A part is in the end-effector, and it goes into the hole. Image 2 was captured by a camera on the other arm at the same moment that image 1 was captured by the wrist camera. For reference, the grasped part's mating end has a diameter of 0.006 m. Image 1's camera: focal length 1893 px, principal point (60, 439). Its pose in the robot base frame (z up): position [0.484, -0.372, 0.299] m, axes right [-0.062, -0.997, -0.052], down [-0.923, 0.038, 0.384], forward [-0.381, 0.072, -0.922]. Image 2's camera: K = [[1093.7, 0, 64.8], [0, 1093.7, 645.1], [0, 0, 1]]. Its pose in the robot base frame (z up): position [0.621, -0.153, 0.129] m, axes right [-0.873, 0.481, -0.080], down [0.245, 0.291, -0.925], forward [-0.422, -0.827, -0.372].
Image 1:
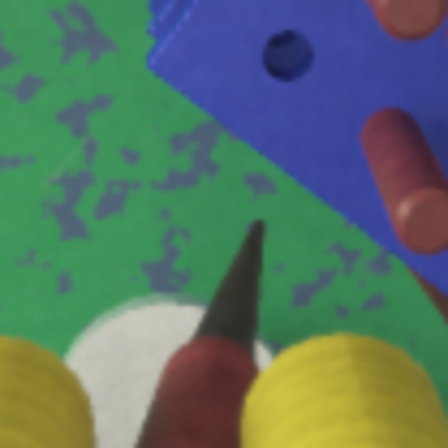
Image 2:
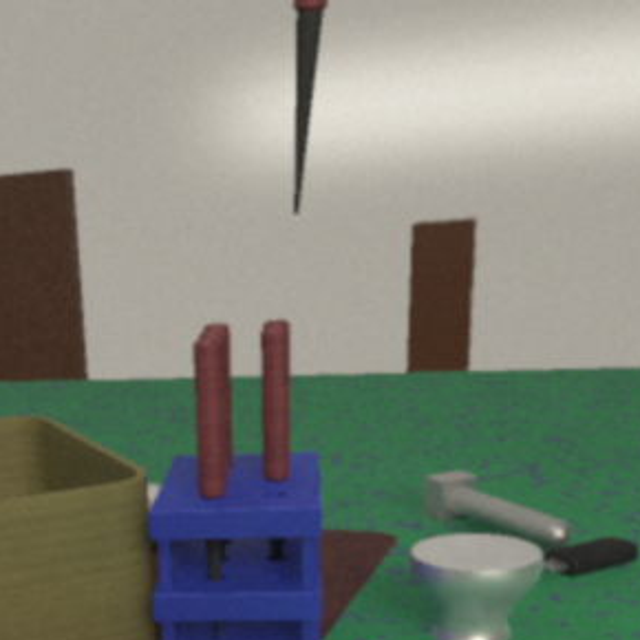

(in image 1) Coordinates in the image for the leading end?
(258, 224)

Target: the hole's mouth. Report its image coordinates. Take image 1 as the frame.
(288, 56)

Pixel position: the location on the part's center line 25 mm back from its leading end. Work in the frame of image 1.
(235, 306)

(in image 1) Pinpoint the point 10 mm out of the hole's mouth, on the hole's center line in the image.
(292, 72)

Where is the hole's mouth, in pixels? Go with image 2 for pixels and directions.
(275, 494)

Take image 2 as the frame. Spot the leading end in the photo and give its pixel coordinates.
(296, 214)

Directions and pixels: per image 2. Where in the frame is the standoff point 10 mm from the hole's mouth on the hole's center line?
(274, 458)

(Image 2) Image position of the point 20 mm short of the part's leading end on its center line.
(302, 123)

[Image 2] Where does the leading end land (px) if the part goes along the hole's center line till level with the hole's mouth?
(296, 498)

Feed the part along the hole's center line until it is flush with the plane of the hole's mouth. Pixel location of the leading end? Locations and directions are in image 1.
(234, 72)

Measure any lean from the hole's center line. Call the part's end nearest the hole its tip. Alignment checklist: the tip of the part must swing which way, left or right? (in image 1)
left

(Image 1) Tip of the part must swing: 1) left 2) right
1

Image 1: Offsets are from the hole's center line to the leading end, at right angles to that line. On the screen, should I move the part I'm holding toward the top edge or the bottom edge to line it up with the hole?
top

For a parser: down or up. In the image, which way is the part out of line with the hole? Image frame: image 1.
down
